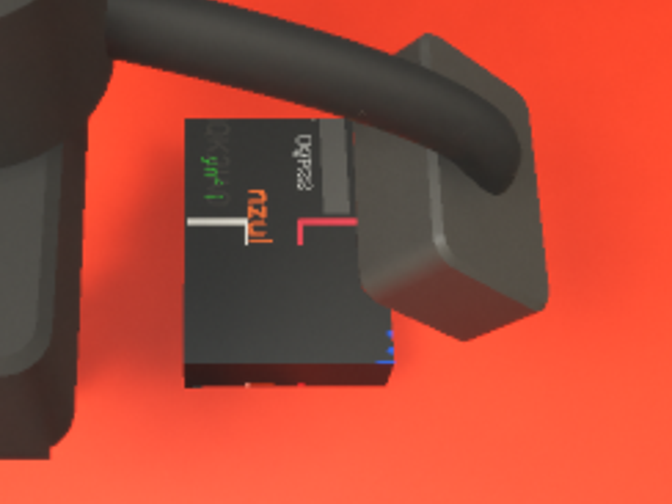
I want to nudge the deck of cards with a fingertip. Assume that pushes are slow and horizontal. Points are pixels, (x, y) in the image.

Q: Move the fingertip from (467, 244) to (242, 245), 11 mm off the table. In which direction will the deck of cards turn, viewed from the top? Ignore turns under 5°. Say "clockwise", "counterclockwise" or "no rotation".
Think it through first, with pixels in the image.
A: In the image, it goes mostly left.
The center of mass is at (283, 249). Projected to the push's height, it's at (283, 244).
The push's line passes through the center of mass.
Pushing left, through the center of mass, slides it with almost no turn.
Answer: no rotation
